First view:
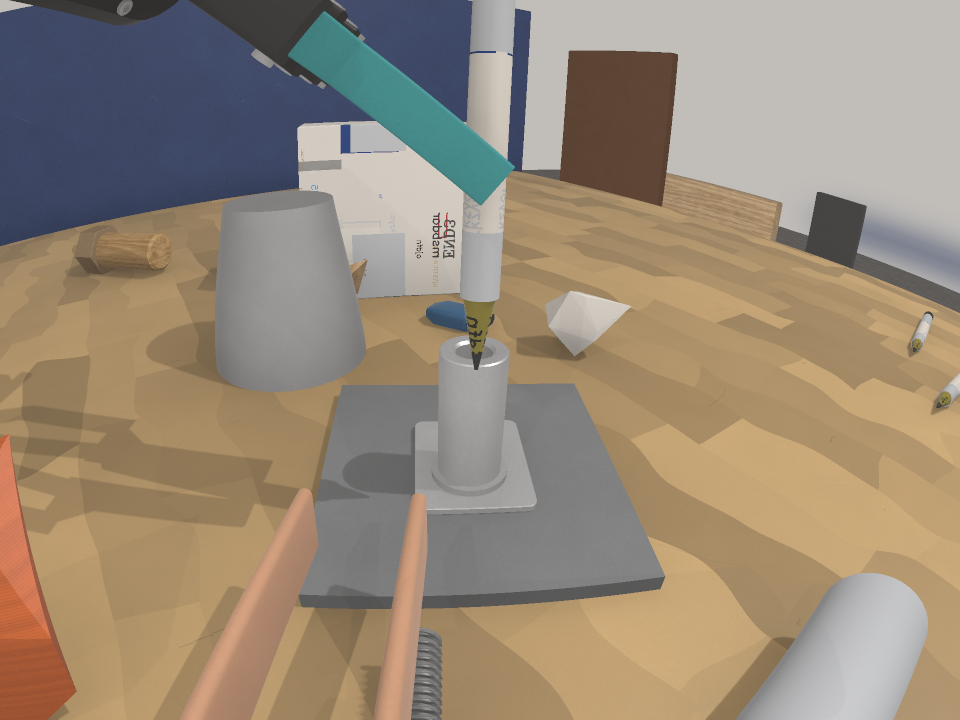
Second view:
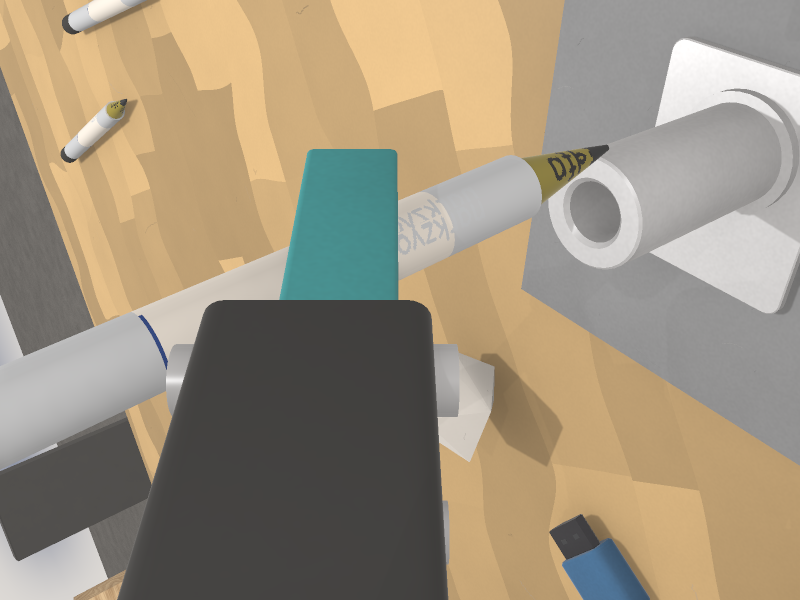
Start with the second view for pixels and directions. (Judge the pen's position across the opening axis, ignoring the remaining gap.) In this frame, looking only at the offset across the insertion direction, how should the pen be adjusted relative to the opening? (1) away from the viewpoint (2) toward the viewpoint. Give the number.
1
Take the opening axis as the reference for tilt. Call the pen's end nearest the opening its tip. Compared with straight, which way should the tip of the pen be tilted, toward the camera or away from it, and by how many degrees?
Away from the camera, 3°
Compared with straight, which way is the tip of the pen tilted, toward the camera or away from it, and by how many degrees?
Toward the camera, 3°
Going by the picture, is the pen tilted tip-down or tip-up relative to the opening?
tip-up
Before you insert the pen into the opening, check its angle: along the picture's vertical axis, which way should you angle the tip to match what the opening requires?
Down
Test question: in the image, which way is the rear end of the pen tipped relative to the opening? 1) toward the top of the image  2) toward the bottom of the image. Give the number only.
2
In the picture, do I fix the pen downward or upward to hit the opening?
Fix it downward in the picture.
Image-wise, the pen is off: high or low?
High
